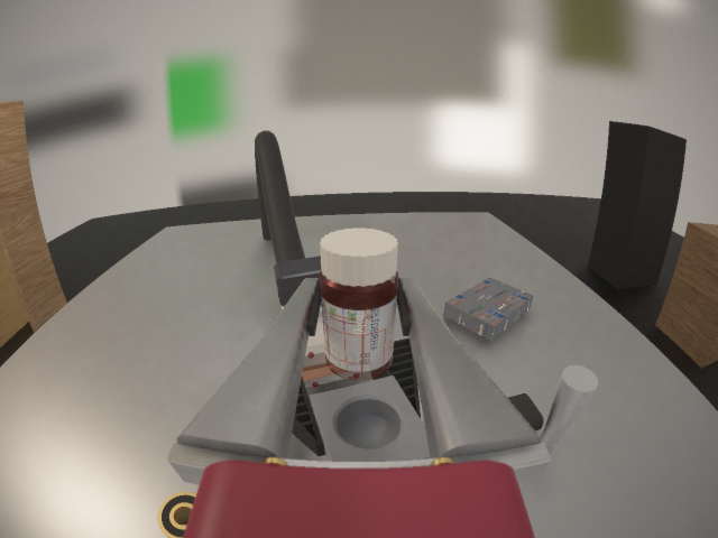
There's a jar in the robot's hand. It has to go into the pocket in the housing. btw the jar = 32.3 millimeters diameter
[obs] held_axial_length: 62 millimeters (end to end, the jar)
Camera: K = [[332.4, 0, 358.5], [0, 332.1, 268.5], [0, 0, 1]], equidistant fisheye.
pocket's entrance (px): [368, 420]
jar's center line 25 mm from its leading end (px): [359, 318]
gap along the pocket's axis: 44.6 mm
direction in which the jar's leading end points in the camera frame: [0.00, 0.90, 0.44]
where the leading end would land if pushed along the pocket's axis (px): [359, 416]
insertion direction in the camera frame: [0.00, 0.90, 0.44]
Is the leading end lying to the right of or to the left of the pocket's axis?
left
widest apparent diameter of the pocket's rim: 65 px
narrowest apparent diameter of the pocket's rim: 49 px
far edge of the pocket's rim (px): [368, 397]
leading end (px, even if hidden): [359, 360]
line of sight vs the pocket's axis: 38 degrees
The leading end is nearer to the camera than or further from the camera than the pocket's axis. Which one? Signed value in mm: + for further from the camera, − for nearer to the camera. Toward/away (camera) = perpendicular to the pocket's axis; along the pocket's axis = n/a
3.1
